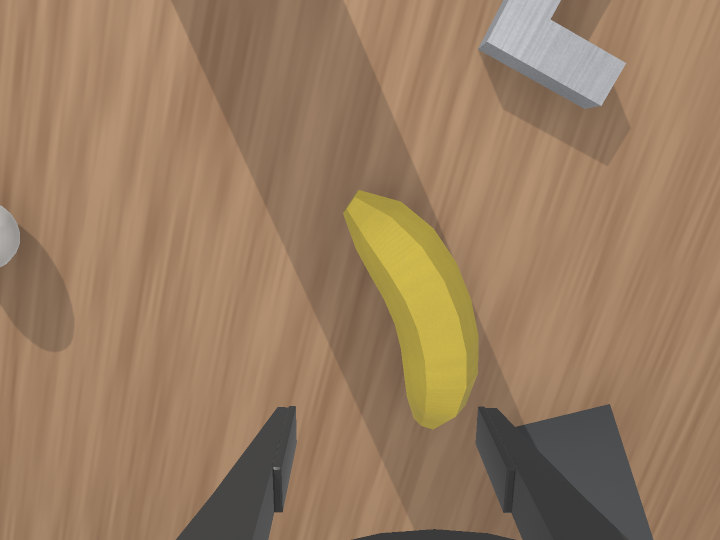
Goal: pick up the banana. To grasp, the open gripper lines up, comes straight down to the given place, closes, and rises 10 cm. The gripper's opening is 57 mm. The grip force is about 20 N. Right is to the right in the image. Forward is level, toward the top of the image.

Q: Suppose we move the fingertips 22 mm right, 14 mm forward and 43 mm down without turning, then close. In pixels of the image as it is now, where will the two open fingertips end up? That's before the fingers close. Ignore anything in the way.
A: (365, 333) and (509, 333)

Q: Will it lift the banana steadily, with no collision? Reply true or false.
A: false

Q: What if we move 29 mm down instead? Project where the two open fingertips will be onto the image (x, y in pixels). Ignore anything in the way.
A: (305, 382) and (458, 383)

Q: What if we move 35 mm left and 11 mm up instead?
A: (173, 445) and (367, 446)
